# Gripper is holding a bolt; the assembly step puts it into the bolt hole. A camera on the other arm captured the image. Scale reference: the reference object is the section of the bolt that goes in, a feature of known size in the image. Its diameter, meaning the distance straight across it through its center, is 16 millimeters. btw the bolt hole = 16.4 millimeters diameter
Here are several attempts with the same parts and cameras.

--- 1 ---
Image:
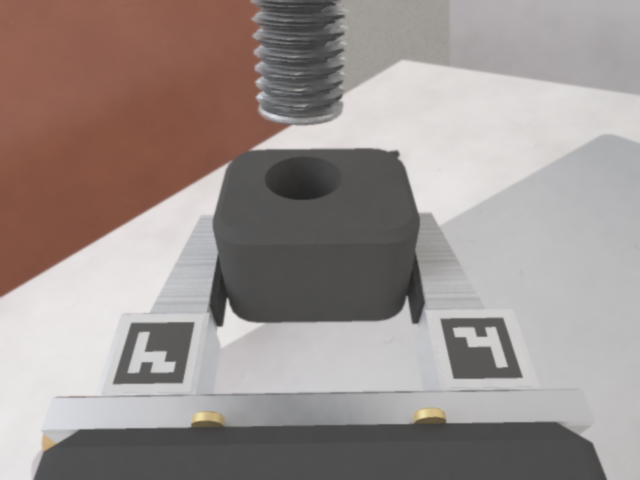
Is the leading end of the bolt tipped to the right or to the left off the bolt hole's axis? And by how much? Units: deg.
left, 2 degrees
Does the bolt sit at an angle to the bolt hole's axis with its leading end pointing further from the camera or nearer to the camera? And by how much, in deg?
nearer, 8 degrees
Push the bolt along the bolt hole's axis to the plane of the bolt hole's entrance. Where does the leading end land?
(303, 184)

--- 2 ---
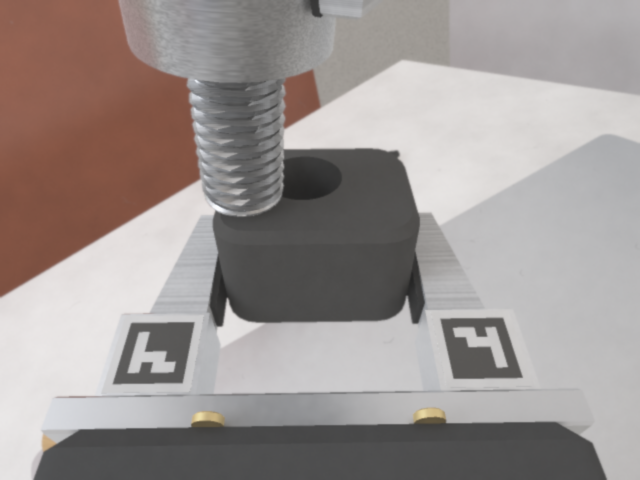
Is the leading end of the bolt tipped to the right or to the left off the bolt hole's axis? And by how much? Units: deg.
left, 4 degrees
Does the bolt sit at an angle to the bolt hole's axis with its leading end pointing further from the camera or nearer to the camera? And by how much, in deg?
further, 3 degrees
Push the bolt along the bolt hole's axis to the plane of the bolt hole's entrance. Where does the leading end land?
(244, 196)

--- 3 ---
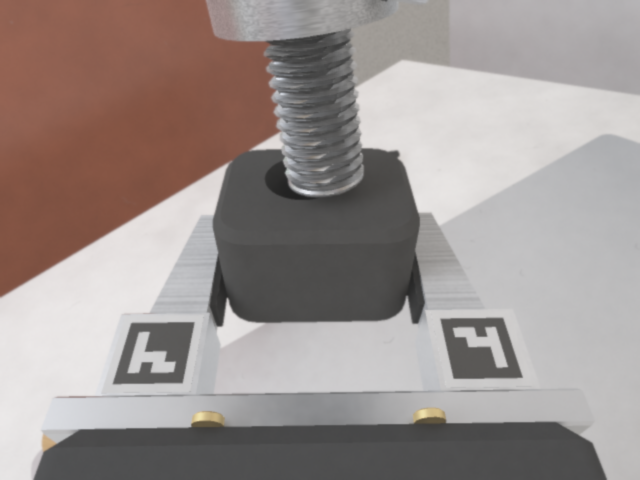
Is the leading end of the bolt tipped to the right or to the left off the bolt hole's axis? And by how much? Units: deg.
right, 7 degrees
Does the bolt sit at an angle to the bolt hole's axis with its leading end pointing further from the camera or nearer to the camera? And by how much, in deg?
nearer, 6 degrees
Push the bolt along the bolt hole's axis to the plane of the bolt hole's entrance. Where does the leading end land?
(325, 185)

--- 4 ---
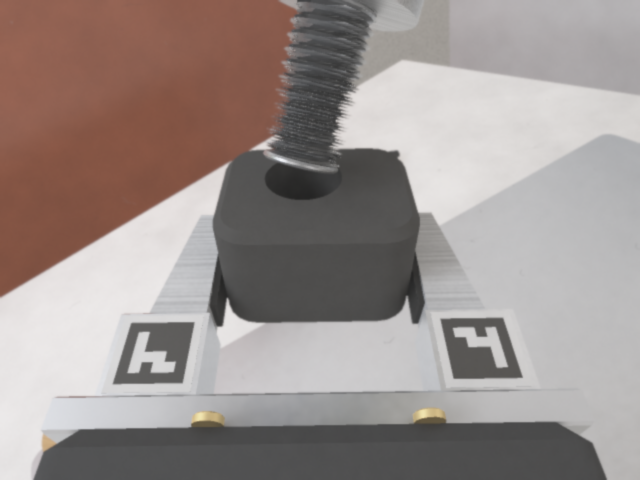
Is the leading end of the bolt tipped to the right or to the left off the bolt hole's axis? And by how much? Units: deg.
left, 15 degrees
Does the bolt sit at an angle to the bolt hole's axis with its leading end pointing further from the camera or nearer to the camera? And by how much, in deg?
nearer, 26 degrees
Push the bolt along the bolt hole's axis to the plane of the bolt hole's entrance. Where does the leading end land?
(301, 181)

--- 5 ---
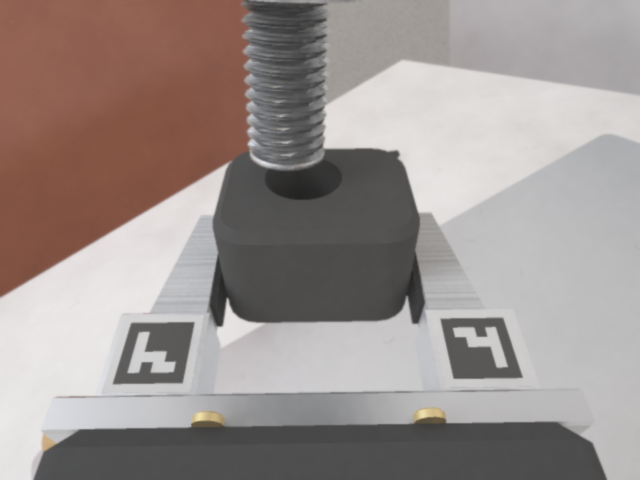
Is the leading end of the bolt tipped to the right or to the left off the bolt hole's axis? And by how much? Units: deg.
left, 3 degrees
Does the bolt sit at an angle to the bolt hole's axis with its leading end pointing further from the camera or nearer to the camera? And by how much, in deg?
nearer, 8 degrees
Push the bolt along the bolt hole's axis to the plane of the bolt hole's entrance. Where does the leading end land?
(288, 172)

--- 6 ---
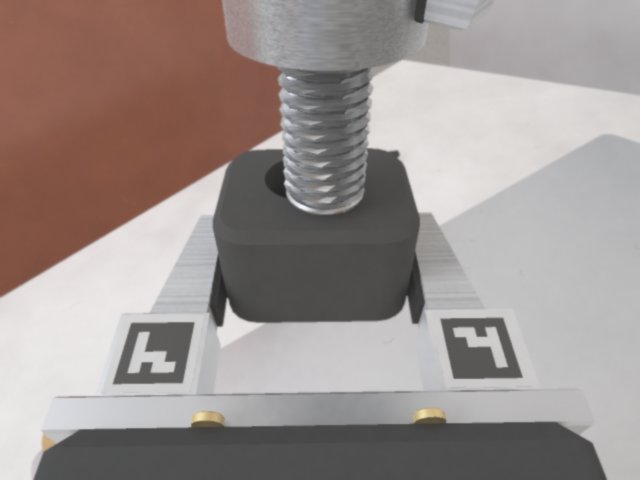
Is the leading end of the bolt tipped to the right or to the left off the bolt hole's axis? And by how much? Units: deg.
0 degrees
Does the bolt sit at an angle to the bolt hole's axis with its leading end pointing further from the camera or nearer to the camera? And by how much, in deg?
0 degrees
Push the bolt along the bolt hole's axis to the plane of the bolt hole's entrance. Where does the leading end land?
(324, 195)

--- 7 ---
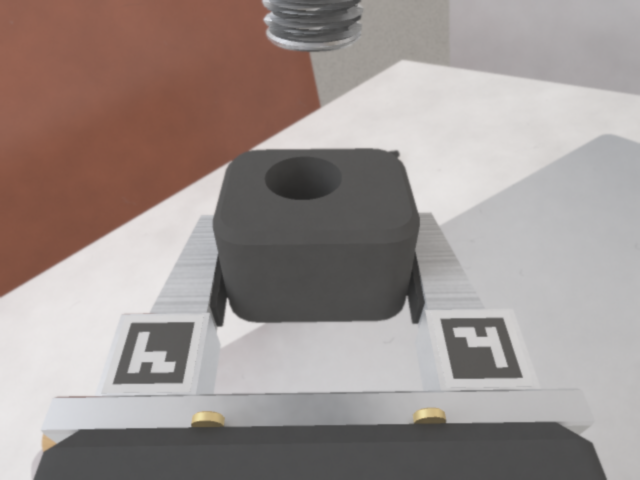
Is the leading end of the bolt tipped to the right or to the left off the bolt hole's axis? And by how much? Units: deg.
0 degrees
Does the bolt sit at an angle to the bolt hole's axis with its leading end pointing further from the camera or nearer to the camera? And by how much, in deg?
0 degrees
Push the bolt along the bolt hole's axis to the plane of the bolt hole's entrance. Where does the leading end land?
(315, 184)

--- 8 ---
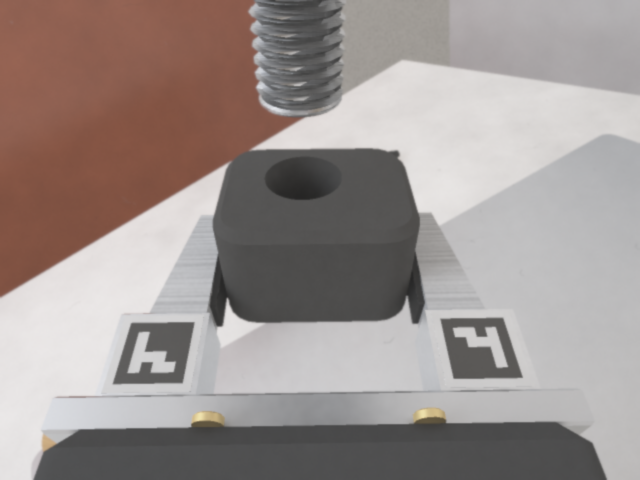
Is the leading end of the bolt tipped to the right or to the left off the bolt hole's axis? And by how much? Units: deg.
0 degrees
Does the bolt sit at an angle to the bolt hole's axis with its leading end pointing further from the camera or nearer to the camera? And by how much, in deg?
0 degrees
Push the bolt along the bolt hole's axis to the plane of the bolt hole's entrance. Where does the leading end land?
(303, 176)
